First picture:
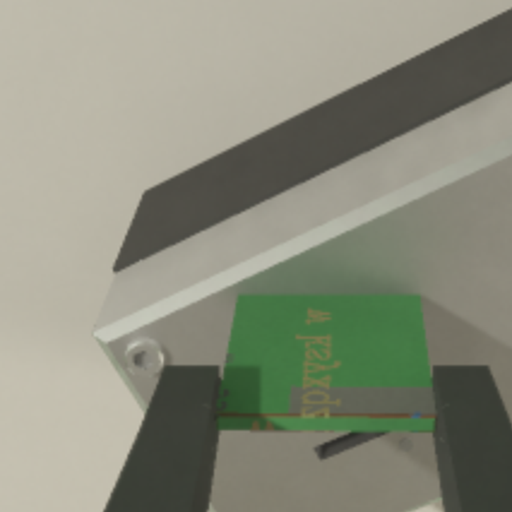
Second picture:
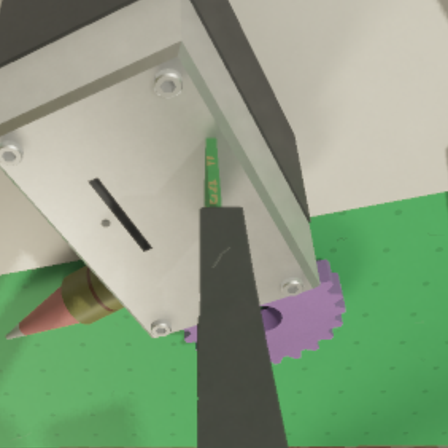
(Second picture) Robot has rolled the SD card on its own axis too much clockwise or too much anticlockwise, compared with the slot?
clockwise
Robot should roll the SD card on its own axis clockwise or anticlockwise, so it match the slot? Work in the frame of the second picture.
anticlockwise
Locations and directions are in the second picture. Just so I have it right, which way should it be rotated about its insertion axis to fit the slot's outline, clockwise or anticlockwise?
Anticlockwise
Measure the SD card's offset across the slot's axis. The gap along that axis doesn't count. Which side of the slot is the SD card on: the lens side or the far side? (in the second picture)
the lens side
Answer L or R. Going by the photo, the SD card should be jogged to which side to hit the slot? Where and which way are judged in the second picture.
L
